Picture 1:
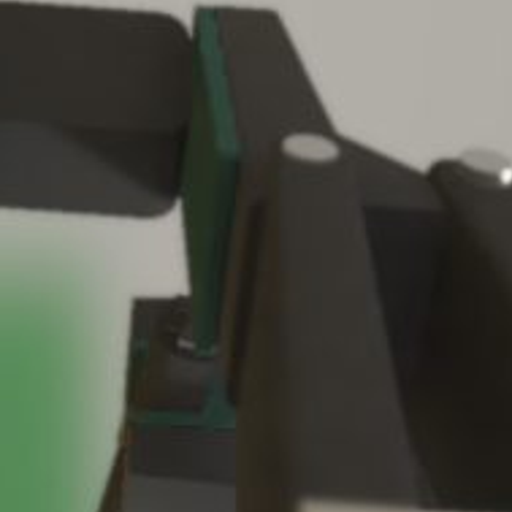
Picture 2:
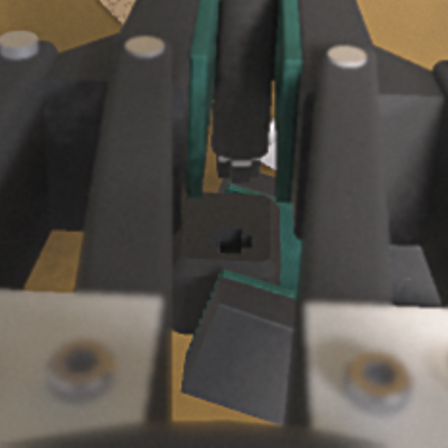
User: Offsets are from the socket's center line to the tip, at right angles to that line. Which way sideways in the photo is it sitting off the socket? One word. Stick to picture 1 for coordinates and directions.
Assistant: right

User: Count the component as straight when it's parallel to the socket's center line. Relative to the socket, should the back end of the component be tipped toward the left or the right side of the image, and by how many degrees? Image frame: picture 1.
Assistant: Toward the right side, 5.9 degrees

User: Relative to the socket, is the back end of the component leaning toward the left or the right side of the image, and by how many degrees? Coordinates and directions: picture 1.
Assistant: Toward the left side, 5.9 degrees
